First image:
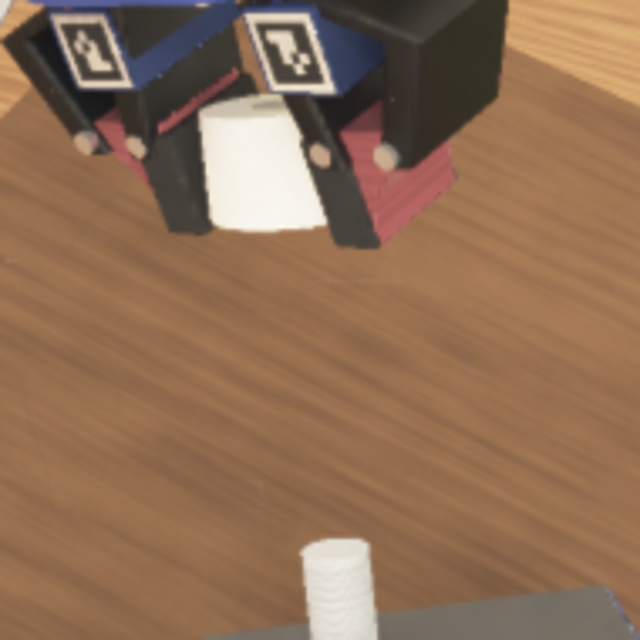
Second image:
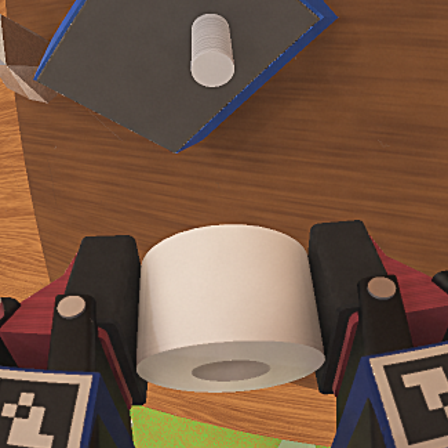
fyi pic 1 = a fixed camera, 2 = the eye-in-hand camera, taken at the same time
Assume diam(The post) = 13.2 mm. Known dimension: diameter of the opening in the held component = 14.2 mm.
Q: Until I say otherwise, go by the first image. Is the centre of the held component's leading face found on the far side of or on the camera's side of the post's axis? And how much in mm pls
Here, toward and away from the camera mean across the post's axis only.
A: 0 mm
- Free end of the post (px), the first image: (335, 549)
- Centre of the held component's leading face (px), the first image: (299, 211)
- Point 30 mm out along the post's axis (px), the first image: (319, 404)
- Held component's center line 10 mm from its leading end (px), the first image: (293, 160)
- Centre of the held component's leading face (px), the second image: (225, 271)
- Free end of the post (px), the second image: (212, 69)
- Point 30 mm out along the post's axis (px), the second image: (216, 137)
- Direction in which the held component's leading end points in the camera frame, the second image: [-0.04, -0.74, 0.67]
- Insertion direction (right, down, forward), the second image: [-0.04, -0.74, 0.67]
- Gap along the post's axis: 68 mm
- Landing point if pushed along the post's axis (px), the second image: (212, 69)
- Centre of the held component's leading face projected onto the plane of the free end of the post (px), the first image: (335, 549)
